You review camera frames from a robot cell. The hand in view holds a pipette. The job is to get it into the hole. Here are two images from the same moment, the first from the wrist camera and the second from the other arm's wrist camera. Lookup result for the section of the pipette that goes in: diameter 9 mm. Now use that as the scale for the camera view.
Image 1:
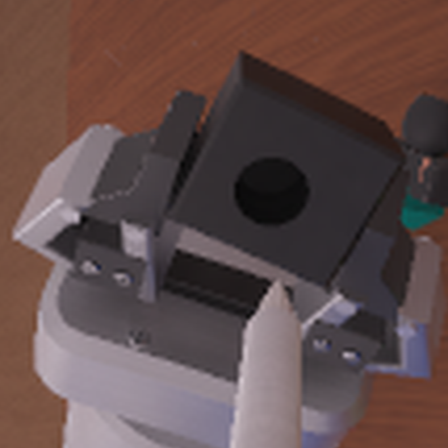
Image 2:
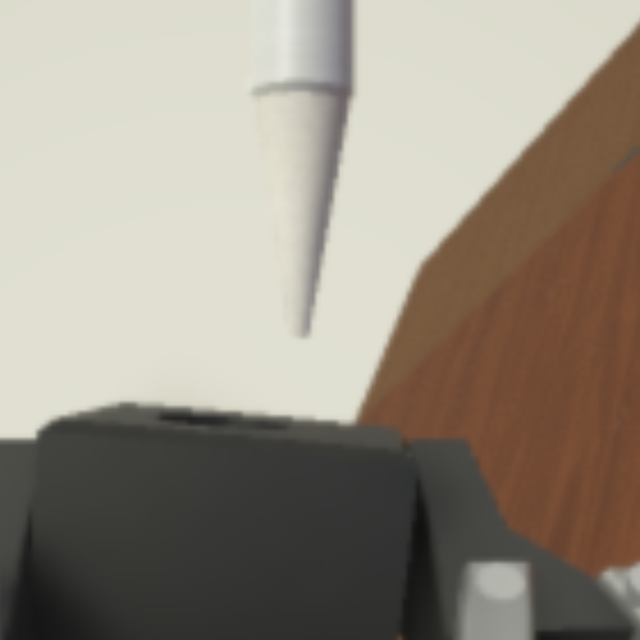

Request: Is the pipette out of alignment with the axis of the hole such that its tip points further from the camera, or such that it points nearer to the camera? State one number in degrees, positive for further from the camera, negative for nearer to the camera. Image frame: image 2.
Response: 0
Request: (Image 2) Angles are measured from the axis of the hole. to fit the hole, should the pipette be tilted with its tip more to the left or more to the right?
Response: left
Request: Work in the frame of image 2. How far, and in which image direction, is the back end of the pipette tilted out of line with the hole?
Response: 4° to the left
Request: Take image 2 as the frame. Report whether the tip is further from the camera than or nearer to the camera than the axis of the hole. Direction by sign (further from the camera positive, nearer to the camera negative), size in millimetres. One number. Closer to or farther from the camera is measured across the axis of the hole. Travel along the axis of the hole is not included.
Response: -15.3
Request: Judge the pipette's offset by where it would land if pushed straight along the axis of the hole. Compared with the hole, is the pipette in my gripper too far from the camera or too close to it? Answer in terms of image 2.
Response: It's too close to the camera.
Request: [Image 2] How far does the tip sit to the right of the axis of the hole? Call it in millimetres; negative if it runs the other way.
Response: 7.1
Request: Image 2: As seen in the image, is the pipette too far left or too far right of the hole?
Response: Too far right
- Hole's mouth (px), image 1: (271, 192)
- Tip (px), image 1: (277, 284)
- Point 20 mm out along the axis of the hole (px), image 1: (274, 224)
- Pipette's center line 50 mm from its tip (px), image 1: (269, 401)
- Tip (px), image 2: (298, 339)
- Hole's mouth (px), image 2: (221, 421)
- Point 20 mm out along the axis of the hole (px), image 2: (236, 239)
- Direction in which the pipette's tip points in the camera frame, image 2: [-0.02, 0.98, 0.19]
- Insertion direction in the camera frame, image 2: [-0.08, 0.98, 0.20]
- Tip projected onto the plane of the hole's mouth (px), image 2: (289, 440)
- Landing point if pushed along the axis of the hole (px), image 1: (275, 267)
